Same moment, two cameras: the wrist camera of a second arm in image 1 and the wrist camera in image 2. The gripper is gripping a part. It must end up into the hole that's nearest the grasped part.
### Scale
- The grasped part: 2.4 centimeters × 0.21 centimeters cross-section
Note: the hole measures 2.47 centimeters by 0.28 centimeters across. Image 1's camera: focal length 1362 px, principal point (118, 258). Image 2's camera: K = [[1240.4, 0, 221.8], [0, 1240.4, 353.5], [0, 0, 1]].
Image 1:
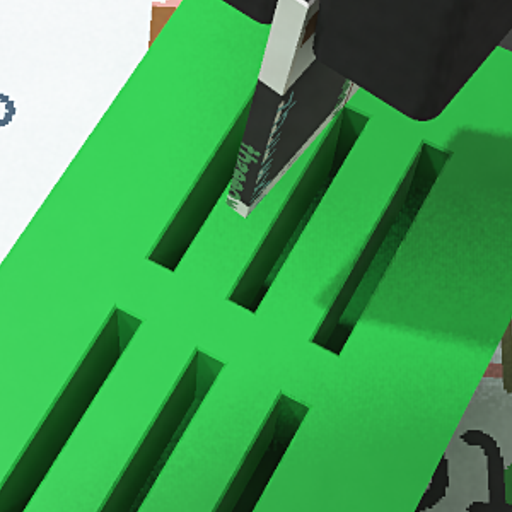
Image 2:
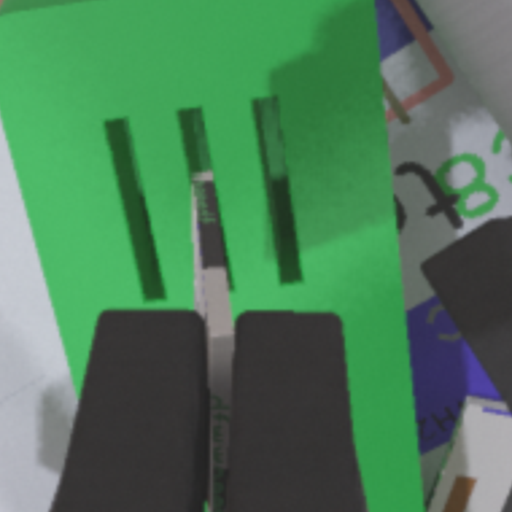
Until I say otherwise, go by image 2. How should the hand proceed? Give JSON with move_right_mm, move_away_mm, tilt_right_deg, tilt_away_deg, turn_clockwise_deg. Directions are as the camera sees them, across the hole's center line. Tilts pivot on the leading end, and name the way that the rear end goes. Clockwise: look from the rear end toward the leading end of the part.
{"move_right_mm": -0.3, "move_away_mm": -0.1, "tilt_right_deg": -6, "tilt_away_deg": 0, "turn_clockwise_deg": -9}
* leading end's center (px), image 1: (319, 116)
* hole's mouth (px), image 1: (301, 204)
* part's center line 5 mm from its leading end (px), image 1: (330, 87)
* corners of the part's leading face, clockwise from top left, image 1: (389, 19), (408, 32), (245, 219), (225, 204)
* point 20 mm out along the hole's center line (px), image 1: (322, 89)
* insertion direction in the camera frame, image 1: [0.03, 0.45, 0.89]
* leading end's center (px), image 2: (203, 270)
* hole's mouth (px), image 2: (207, 204)
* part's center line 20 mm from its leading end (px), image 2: (214, 372)
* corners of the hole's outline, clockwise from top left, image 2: (177, 110), (201, 107), (234, 290), (212, 293)
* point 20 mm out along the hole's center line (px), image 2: (199, 286)
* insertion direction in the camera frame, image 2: [0.03, -0.54, 0.84]
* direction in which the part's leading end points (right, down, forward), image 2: [-0.06, -0.55, 0.83]
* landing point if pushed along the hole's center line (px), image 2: (209, 205)
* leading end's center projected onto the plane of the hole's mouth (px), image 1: (303, 206)
